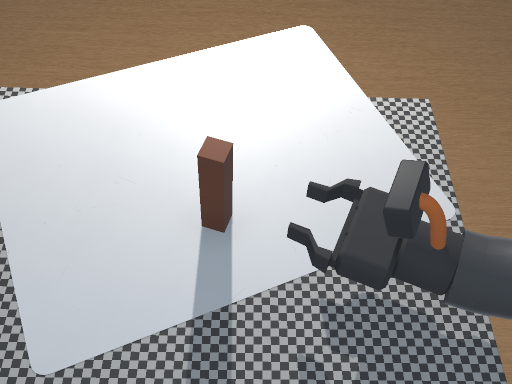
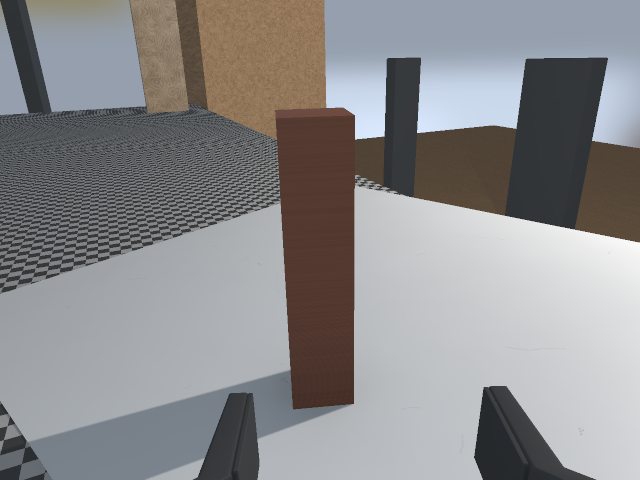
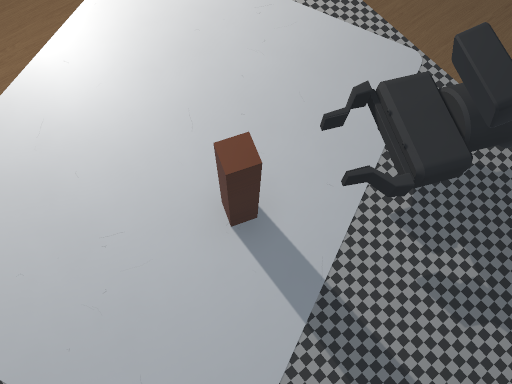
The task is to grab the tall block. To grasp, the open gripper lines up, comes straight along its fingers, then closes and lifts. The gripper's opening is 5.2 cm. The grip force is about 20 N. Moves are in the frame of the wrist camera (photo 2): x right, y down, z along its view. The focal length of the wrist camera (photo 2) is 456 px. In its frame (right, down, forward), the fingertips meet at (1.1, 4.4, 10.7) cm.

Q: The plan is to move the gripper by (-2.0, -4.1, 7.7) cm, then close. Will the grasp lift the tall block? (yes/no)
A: yes
